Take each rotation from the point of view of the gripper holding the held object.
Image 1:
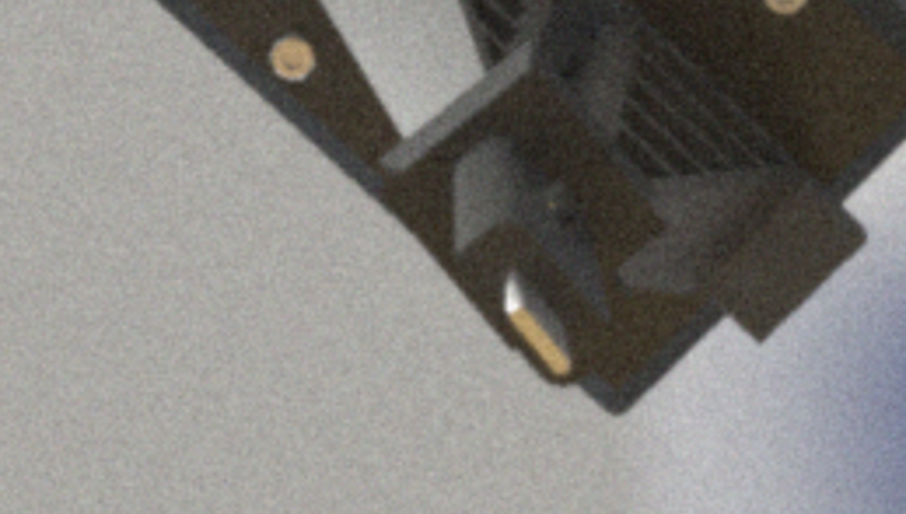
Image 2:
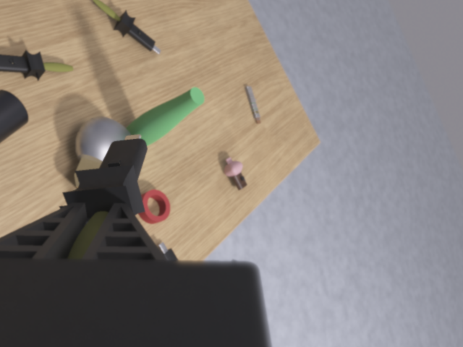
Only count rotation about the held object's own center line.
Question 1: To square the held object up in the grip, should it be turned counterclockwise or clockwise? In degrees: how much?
Clockwise, 7°

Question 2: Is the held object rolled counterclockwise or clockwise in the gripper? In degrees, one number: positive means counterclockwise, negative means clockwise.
+7
